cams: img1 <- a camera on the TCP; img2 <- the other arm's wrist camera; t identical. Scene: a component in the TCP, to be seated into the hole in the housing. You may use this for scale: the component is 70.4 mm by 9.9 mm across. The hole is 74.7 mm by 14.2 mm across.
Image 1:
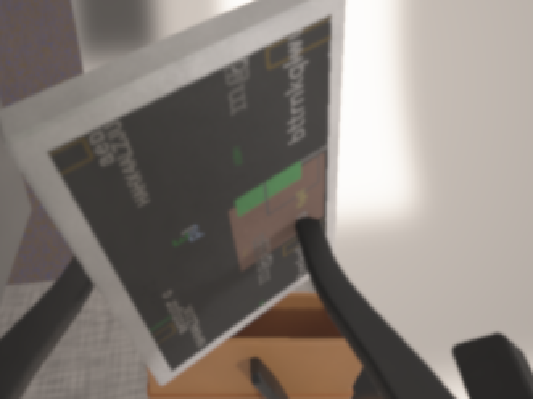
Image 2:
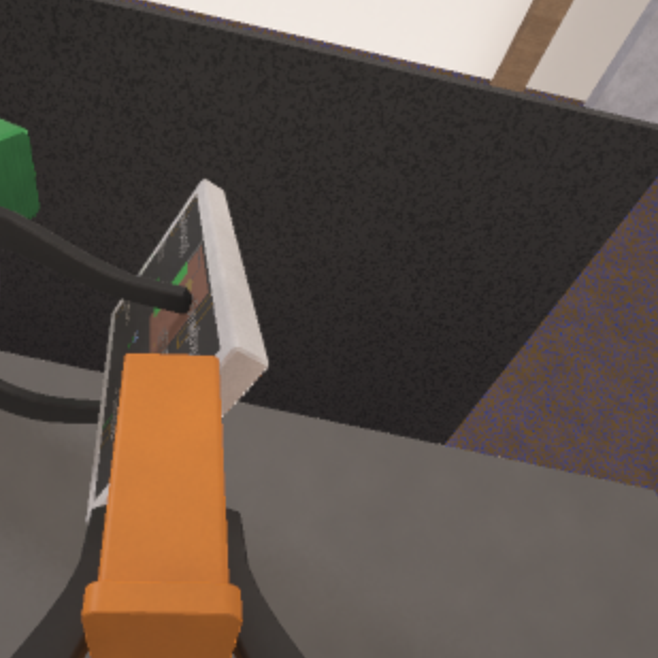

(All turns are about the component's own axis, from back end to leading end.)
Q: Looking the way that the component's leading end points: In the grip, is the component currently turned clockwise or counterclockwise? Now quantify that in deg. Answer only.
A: Counterclockwise, 31 deg
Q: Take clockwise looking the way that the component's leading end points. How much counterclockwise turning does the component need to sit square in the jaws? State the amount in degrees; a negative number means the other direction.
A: -31
